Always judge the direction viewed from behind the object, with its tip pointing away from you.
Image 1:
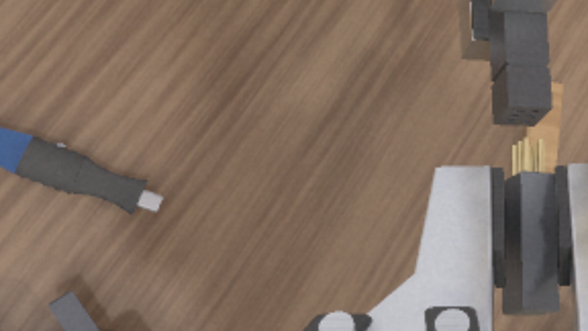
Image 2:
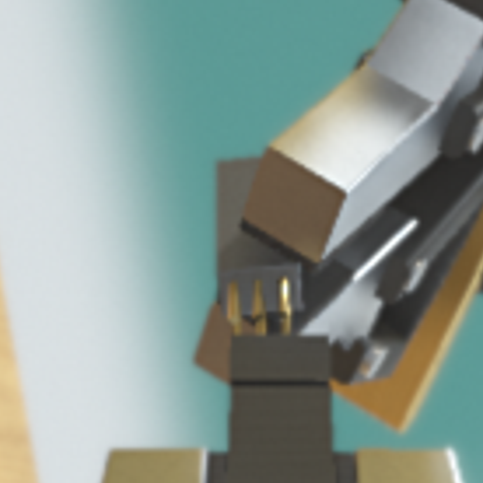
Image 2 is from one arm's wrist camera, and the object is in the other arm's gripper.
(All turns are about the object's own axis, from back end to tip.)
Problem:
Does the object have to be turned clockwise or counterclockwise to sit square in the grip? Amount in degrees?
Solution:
23° counterclockwise
